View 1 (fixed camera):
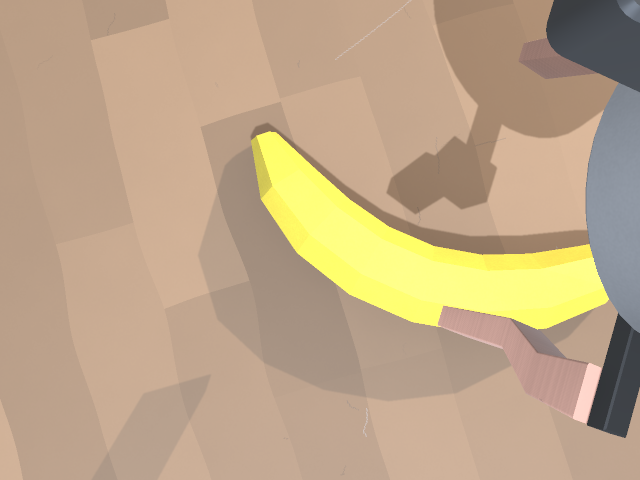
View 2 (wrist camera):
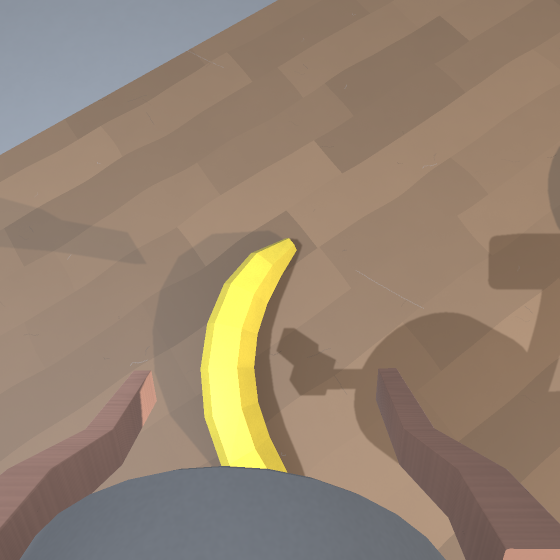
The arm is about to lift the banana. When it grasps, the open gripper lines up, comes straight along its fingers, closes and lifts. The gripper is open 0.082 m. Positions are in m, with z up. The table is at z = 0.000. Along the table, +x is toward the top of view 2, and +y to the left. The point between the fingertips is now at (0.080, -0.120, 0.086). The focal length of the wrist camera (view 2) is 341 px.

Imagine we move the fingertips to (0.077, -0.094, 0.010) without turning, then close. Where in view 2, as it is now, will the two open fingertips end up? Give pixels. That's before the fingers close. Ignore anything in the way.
(159, 386) and (300, 385)

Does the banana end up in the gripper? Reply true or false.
true

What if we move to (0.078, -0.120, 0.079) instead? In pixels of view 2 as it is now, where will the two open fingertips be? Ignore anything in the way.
(161, 392) and (372, 390)

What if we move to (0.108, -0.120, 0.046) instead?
(190, 326) and (353, 324)
